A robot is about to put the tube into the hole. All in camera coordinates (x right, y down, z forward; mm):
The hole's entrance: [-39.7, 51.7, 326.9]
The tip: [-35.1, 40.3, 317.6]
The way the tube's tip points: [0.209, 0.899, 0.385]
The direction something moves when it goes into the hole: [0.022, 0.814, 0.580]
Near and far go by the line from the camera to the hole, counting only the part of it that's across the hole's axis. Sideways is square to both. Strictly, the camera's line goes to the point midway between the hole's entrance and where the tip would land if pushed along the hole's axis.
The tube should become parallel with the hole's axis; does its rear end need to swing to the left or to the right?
right
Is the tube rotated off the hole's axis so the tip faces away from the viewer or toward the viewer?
toward
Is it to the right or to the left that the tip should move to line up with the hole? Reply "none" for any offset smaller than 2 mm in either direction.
left
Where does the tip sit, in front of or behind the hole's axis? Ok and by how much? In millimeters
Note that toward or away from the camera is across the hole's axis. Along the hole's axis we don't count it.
in front, 1.8 mm
